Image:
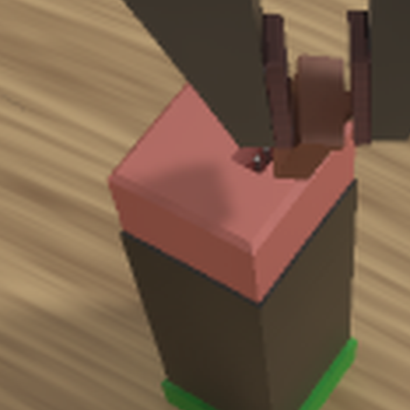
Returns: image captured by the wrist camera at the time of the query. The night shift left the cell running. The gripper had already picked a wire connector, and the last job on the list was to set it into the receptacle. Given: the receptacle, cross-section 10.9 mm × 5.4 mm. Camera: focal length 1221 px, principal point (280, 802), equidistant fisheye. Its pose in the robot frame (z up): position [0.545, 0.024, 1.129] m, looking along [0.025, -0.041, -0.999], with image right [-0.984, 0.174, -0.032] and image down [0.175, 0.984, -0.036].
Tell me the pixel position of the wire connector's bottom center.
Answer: (290, 144)
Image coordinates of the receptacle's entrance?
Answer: (266, 141)
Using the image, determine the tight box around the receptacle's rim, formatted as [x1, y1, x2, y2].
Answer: [229, 108, 301, 175]
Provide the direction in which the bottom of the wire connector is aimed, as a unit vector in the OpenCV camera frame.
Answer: [-0.21, -0.20, 0.96]
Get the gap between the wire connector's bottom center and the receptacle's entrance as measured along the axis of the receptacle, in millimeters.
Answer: 12.5 mm
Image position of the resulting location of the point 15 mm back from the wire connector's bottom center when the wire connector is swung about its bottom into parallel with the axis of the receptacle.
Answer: (287, 81)
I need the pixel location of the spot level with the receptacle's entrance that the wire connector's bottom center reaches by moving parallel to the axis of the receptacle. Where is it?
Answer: (292, 190)
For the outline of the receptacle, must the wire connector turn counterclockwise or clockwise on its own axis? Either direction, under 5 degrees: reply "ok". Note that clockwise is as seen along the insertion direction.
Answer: Clockwise
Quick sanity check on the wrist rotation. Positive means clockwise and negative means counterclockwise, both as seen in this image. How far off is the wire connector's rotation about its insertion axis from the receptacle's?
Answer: -35°
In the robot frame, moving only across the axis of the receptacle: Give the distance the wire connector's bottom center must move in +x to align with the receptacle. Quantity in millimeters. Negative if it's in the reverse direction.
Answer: 2.3
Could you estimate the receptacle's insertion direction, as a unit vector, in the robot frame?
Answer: [0.00, 0.00, -1.00]
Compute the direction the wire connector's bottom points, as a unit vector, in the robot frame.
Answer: [0.19, -0.27, -0.94]
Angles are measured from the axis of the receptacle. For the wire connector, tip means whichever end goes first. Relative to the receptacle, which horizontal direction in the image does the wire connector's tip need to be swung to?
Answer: Right
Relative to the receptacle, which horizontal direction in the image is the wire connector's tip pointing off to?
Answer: Left
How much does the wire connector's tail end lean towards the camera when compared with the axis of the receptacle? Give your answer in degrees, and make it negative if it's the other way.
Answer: 15
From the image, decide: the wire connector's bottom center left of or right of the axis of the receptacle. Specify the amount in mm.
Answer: Right, 3.4 mm
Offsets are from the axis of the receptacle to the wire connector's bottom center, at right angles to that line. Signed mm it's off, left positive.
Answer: -3.4 mm
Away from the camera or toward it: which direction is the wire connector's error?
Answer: Toward the camera.
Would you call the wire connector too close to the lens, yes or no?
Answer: Yes
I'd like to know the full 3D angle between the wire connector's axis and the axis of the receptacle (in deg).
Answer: 19 degrees
